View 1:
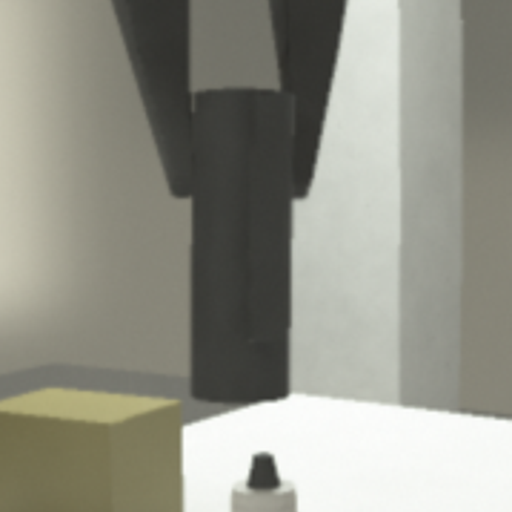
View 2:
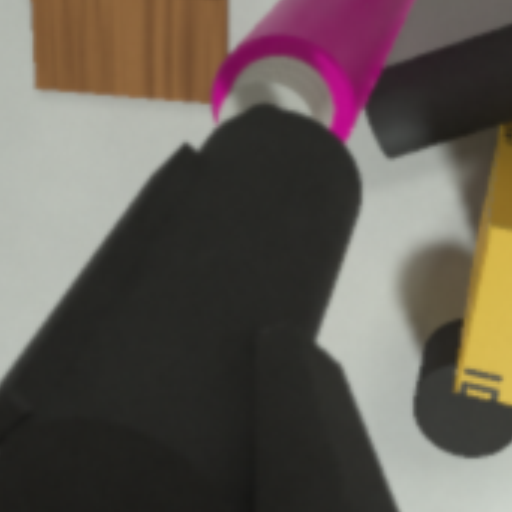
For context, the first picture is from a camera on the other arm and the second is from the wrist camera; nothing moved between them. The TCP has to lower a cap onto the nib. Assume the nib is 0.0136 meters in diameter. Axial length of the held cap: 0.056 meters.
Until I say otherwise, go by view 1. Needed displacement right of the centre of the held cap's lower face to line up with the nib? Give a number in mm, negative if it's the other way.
4.3

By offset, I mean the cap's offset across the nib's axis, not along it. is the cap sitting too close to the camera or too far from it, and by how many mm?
too far from the camera, 2.6 mm

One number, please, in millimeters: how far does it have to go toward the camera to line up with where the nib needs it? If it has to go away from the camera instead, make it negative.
+2.6 mm

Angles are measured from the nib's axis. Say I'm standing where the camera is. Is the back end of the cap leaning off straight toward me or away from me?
Away

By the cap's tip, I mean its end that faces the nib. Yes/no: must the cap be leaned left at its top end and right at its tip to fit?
yes
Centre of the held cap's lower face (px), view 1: (239, 397)
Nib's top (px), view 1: (263, 454)
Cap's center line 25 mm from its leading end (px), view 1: (241, 262)
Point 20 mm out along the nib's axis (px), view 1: (262, 348)
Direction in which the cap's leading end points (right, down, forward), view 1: [-0.01, 0.98, 0.21]
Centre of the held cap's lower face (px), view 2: (277, 186)
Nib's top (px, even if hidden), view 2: (255, 145)
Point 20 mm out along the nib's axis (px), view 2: (211, 209)
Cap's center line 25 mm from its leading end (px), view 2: (220, 301)
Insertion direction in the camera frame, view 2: [0.26, -0.32, 0.91]
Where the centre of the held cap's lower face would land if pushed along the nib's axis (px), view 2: (296, 153)
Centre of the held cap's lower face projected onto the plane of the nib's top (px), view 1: (240, 451)

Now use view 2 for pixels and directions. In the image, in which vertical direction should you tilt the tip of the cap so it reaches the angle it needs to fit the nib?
Down

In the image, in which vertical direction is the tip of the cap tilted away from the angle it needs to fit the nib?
Up

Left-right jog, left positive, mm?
4.9 mm

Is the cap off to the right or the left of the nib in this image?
The right
